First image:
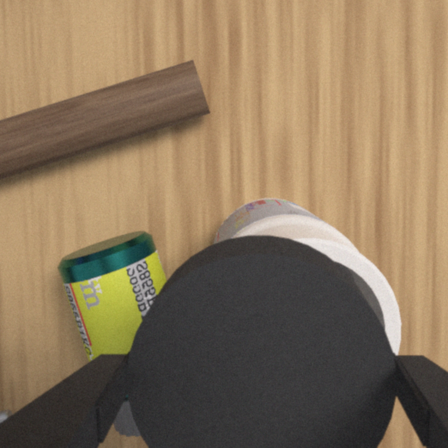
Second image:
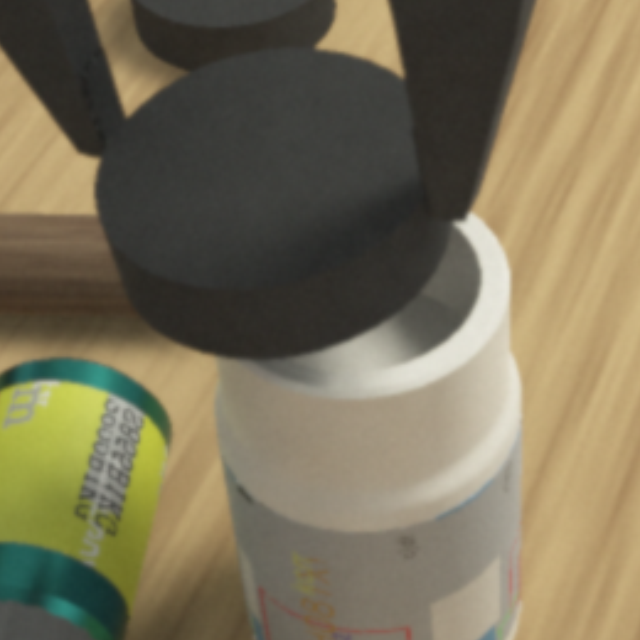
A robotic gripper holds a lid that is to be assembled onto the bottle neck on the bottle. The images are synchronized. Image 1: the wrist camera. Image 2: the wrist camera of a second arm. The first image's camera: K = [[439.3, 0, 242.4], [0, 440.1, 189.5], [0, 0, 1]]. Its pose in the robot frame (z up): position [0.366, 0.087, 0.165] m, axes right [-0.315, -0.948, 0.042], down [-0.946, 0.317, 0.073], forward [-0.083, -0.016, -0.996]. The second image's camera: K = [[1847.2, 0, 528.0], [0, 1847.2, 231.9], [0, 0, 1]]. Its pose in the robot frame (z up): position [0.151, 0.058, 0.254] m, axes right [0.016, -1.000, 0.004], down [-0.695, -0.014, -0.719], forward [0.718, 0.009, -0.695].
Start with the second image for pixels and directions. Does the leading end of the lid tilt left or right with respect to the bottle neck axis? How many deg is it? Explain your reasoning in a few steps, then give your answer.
Leading end at x=285, y=234
10 mm back along its center line: x=272, y=180
If it were straight, that would be at x=279, y=179
The difference has a component of 7.1 px left
At about 7.7 px/mm, that's 7.1 / 7.7 = 0.9 mm
Its rear end leans asin(0.9 / 10) = 5° that way, so its leading end points right
So: right, 5 degrees
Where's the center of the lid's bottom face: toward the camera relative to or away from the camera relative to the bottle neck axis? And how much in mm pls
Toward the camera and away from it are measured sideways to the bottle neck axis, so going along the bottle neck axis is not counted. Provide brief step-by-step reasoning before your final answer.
The second image: leading end at x=285, y=234, bottle neck at x=358, y=279
The first image: leading end at x=259, y=346, bottle neck at x=306, y=335
Let g be the gap along the axis, d the offset away from the second image's camera, and s the offset to the right in the second image
s ≈ -9.0 mm
In the second image it looks 7.0 mm out along the axis: 0.7 g + 0.71 d + 0.02 s = 7.0
In the first image it looks -1.9 mm out along the axis: 0.42 g - 0.91 d - 0.05 s = -1.9
Solving: g = 5.2 mm, d = 5.0 mm
So: away, 5.0 mm
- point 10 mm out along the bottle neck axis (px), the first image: x=316, y=356
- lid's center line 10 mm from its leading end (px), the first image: x=260, y=373
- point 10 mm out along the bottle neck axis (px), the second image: x=353, y=226
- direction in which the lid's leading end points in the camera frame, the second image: [0.09, 0.70, 0.71]
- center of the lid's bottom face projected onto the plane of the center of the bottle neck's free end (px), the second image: x=289, y=261
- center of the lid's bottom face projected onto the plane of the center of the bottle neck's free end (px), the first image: x=258, y=335
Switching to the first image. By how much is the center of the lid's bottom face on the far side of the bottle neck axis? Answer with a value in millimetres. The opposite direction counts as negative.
-3.3
